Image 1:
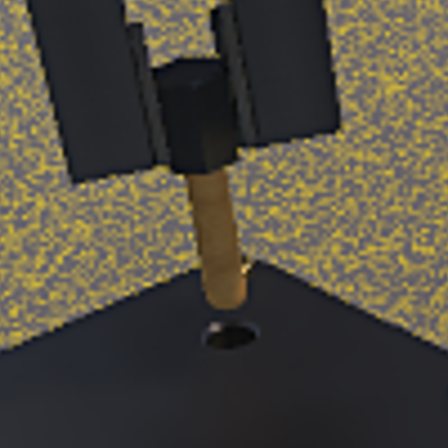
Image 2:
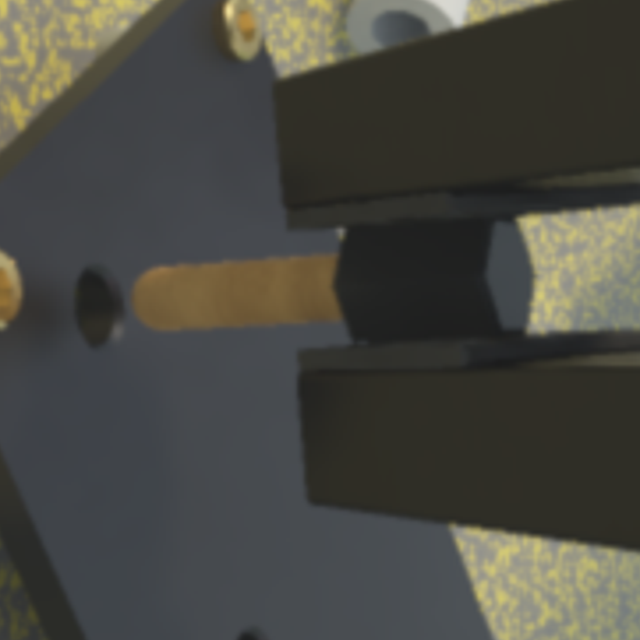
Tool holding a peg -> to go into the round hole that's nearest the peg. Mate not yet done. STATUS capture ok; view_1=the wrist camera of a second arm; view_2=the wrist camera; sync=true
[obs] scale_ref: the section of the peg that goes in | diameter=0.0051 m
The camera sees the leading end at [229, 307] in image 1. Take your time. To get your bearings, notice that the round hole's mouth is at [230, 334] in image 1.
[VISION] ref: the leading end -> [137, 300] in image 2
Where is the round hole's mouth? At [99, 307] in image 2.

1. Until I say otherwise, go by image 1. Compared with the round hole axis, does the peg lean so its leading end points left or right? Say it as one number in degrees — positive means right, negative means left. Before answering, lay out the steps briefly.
Leading end at [229, 307]
30 mm back along its center line: [189, 81]
If it were straight, that would be at [198, 79]
The difference has a component of 9.2 px left
At about 8.61 px/mm, that's 9.2 / 8.61 = 1.1 mm
Its rear end leans asin(1.1 / 30) = 2° that way, so its leading end points right
Answer: 2
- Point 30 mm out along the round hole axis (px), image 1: [200, 109]
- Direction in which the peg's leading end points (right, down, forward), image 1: [0.18, 0.91, 0.36]
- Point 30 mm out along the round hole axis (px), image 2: [441, 270]
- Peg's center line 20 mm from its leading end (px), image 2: [362, 285]
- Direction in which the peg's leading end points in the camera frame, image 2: [-0.75, 0.09, 0.66]
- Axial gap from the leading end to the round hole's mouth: 3.7 mm
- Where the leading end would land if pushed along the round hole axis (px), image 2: [99, 304]
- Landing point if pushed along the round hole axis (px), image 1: [232, 334]
